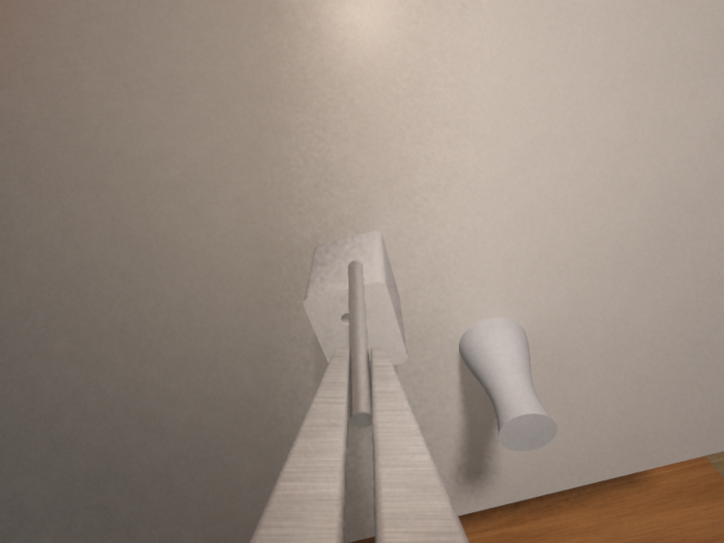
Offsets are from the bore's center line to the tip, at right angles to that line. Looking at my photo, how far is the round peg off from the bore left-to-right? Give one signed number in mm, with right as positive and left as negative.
+2.2 mm
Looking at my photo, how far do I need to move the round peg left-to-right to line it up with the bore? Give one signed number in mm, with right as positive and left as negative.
-2.2 mm
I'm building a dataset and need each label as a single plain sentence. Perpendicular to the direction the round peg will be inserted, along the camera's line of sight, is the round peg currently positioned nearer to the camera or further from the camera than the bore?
It is positioned nearer to the camera.
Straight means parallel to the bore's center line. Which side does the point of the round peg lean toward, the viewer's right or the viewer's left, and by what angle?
The viewer's left, 2.0°
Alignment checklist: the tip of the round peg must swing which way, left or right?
right
